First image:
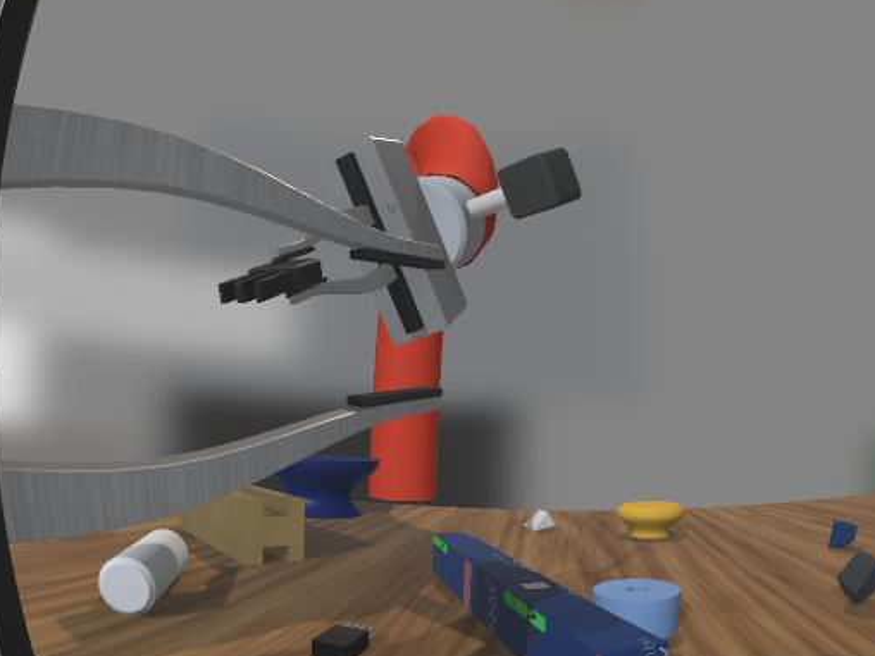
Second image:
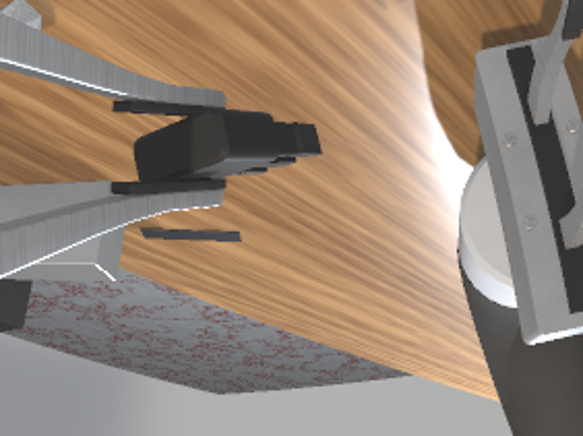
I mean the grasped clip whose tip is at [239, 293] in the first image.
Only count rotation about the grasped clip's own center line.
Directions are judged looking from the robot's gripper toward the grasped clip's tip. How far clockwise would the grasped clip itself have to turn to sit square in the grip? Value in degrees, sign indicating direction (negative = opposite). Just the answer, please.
18
